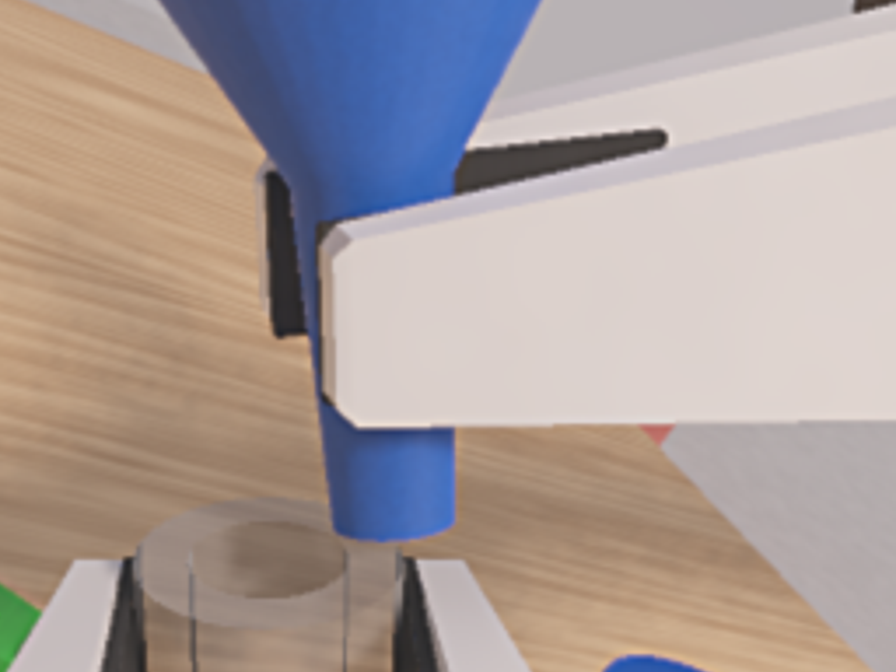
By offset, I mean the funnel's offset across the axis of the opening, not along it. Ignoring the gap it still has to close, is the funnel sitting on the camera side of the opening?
Yes

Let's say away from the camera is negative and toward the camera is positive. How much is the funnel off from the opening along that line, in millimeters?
+1.5 mm

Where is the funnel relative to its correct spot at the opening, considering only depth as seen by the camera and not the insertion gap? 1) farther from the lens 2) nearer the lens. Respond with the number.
2

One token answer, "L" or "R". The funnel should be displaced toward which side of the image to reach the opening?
L

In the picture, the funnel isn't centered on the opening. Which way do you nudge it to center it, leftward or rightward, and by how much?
Leftward, 11.2 mm

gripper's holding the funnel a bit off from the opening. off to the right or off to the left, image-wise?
to the right

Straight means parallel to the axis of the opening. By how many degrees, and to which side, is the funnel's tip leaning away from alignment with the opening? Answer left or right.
5 degrees, right

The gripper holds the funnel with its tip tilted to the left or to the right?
The tip is tilted to the right.

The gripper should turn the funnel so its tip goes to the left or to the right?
So the tip goes to the left.

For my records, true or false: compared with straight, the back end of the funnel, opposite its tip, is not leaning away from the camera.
False

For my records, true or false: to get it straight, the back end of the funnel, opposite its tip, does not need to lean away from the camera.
True

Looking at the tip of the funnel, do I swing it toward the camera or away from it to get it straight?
Away
